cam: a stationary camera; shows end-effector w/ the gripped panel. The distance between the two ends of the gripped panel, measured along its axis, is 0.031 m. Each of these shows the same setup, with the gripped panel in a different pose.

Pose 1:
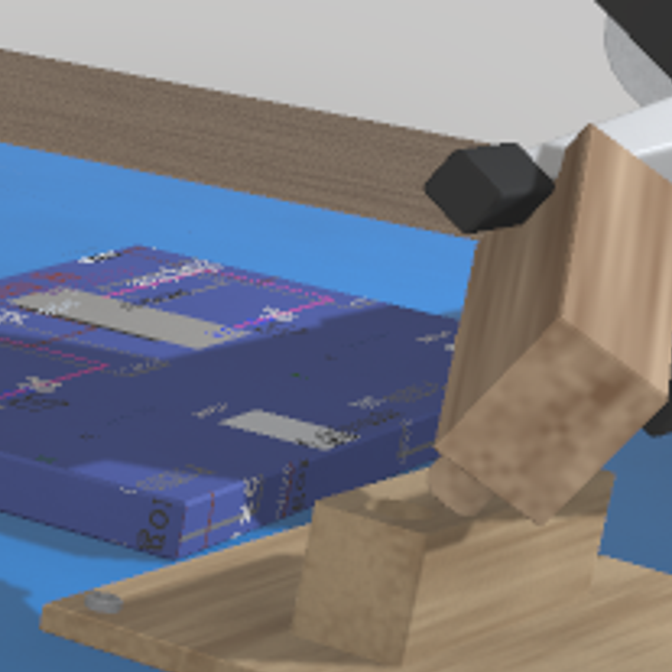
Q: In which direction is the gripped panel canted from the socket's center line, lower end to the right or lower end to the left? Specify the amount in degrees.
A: left, 30°
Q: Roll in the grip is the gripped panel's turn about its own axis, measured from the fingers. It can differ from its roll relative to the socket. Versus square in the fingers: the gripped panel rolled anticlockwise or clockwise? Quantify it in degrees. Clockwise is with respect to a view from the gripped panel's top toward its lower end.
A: anticlockwise, 28°
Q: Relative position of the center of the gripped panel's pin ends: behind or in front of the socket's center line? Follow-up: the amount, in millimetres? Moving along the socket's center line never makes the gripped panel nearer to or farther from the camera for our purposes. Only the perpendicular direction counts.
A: in front, 5.7 mm
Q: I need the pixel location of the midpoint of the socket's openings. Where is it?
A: [469, 487]
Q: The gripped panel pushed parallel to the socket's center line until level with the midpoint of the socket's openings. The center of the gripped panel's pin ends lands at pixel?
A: [448, 494]

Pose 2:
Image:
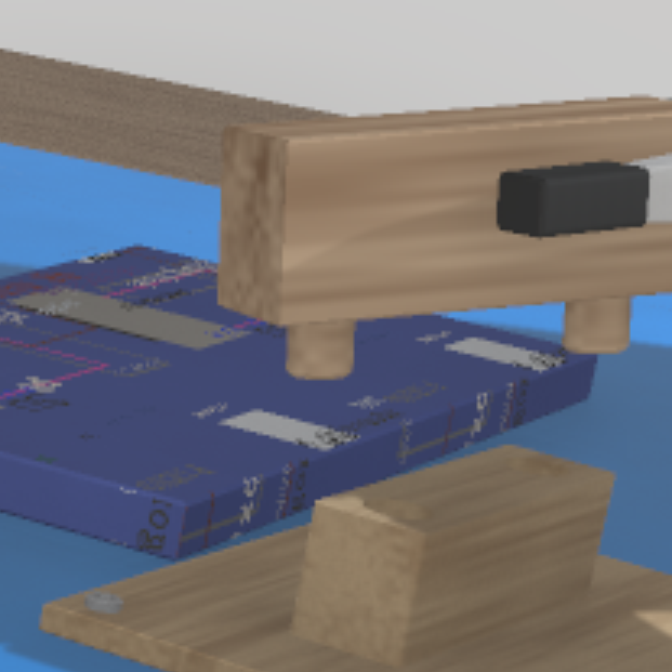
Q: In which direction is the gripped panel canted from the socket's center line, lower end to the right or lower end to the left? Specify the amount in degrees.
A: right, 8°
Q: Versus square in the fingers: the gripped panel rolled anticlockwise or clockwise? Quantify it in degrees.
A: clockwise, 8°
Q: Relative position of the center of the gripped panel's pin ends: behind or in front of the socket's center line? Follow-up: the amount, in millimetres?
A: in front, 7.7 mm
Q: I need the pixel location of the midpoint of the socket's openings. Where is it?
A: [469, 487]
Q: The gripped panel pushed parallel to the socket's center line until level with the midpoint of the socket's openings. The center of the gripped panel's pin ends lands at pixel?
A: [430, 494]

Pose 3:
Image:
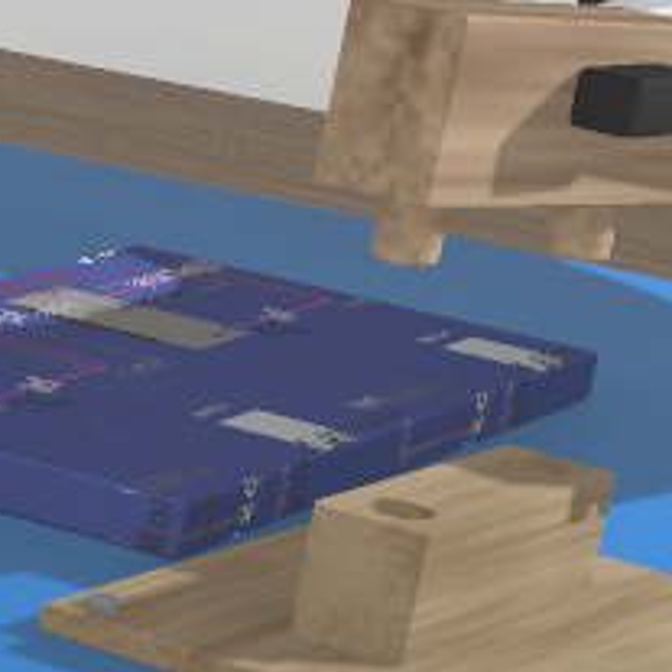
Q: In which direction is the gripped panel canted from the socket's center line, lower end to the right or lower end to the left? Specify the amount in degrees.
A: left, 1°
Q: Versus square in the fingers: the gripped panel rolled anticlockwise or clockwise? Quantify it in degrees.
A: 0°
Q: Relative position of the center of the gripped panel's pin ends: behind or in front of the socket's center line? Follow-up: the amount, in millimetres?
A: in front, 7.8 mm
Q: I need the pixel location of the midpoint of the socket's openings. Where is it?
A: [469, 487]
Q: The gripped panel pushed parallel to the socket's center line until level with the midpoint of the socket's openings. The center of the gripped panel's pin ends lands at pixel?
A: [441, 497]

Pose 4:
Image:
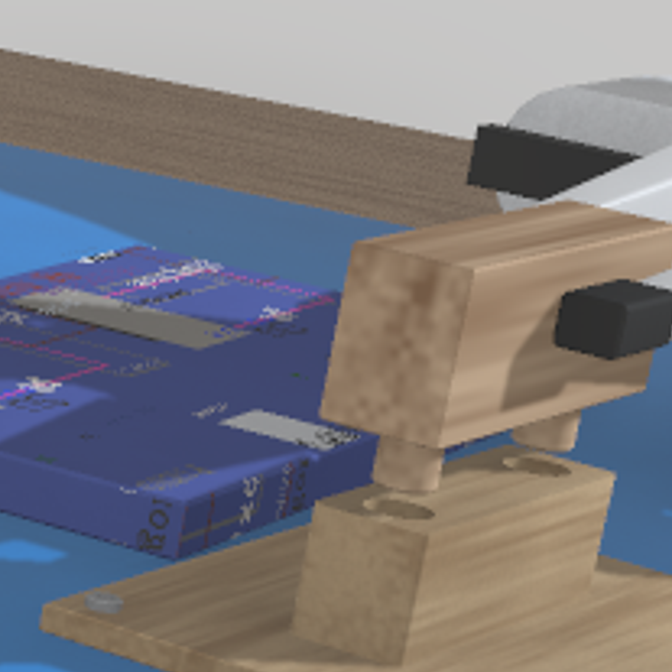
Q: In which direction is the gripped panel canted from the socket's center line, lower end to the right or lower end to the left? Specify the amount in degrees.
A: 0°
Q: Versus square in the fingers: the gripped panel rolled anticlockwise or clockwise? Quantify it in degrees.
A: 0°
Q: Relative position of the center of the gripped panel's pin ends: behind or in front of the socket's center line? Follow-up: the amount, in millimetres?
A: 0.0 mm
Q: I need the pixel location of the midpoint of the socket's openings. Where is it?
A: [469, 487]
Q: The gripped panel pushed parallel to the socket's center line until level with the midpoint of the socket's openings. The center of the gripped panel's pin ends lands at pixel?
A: [469, 487]

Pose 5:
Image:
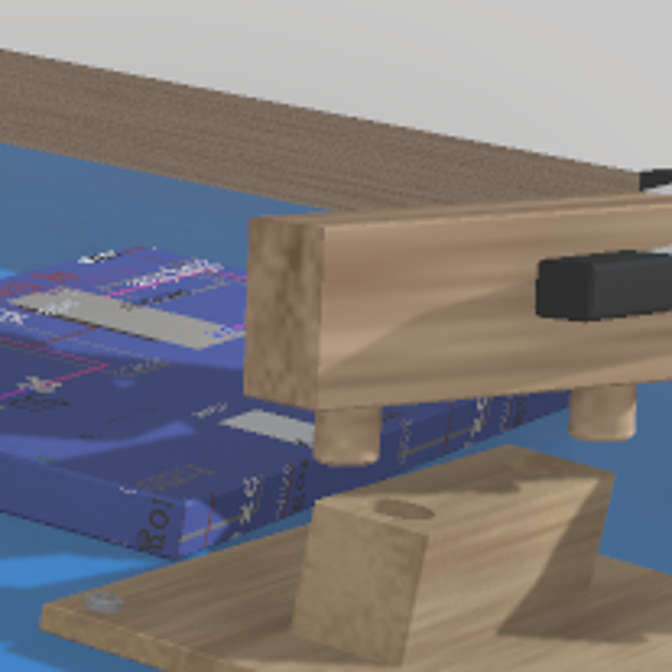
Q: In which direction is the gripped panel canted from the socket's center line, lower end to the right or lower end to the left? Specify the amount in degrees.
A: right, 9°
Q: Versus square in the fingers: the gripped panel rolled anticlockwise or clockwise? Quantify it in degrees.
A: clockwise, 13°
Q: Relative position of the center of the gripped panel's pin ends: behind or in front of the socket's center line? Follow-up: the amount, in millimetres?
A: in front, 3.4 mm
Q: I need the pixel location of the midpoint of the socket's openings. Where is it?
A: [469, 487]
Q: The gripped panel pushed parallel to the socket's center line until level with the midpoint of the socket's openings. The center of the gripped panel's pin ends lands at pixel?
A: [466, 492]

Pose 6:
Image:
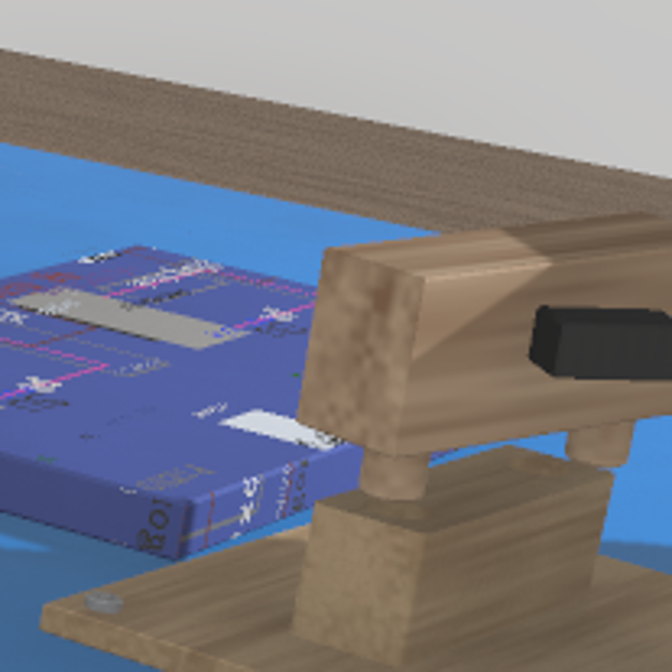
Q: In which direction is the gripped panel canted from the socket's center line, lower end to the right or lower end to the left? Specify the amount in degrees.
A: right, 1°
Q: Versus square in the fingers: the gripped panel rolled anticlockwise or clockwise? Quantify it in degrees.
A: anticlockwise, 26°
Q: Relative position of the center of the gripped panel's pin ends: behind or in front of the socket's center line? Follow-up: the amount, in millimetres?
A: in front, 3.4 mm
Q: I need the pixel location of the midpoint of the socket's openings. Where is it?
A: [469, 487]
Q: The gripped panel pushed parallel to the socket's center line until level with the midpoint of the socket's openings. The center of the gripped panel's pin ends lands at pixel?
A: [490, 497]

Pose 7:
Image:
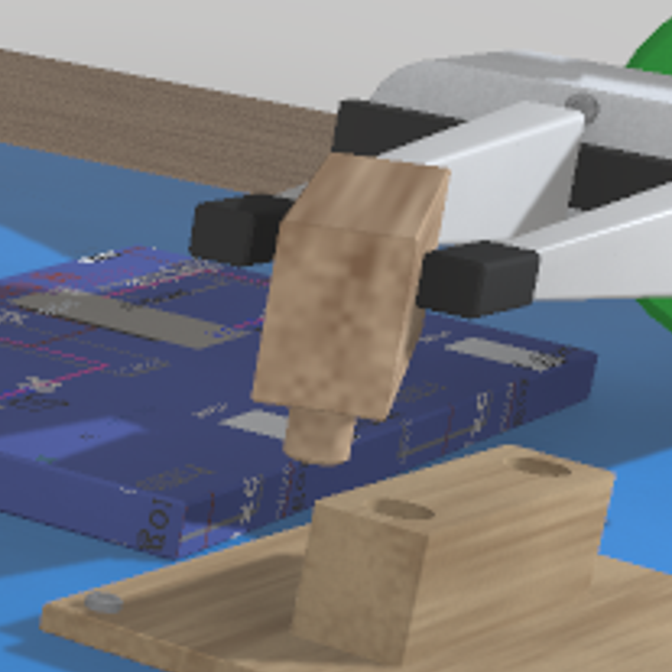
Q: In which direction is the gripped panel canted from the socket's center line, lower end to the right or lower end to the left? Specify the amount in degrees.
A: right, 1°
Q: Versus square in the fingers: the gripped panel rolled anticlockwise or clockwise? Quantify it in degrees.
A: anticlockwise, 23°
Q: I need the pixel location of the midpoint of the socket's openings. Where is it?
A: [469, 487]
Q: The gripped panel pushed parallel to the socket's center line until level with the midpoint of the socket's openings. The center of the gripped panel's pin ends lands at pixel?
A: [322, 463]

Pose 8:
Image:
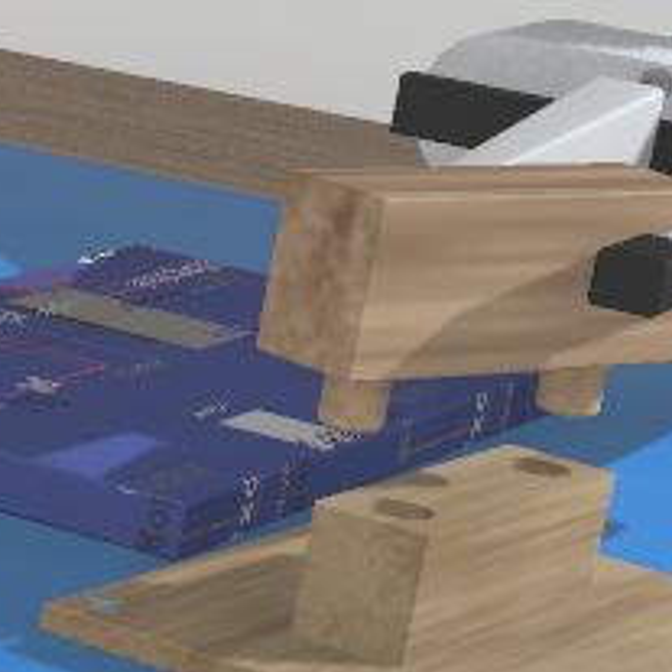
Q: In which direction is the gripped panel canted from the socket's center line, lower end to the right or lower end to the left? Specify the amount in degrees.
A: 0°
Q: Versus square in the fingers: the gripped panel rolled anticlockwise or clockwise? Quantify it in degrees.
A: clockwise, 23°
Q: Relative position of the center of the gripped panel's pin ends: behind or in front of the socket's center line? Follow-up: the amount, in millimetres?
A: in front, 6.7 mm
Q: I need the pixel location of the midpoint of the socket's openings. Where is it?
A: [469, 487]
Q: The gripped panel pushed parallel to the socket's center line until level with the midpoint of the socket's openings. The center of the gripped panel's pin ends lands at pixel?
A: [443, 495]
